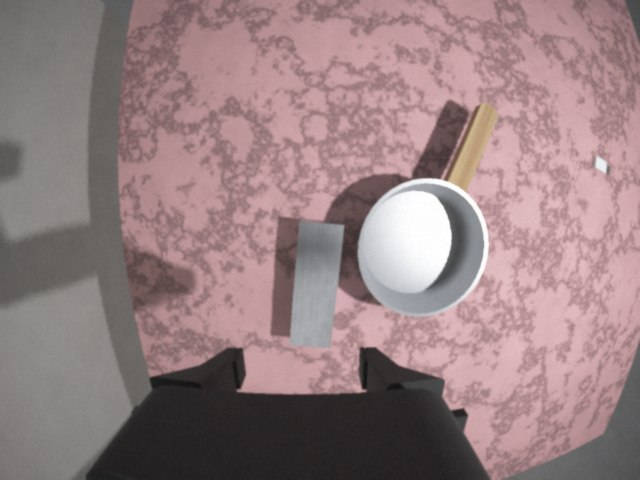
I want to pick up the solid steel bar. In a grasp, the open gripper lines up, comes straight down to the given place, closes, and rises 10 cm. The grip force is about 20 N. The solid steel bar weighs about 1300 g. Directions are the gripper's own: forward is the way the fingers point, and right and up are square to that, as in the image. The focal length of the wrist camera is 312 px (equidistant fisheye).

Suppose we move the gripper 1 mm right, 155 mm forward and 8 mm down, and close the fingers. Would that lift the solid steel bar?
Yes.

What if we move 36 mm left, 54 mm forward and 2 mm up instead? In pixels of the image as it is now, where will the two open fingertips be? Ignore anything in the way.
(212, 318) and (297, 320)

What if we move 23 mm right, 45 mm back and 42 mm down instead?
(285, 478) and (412, 471)
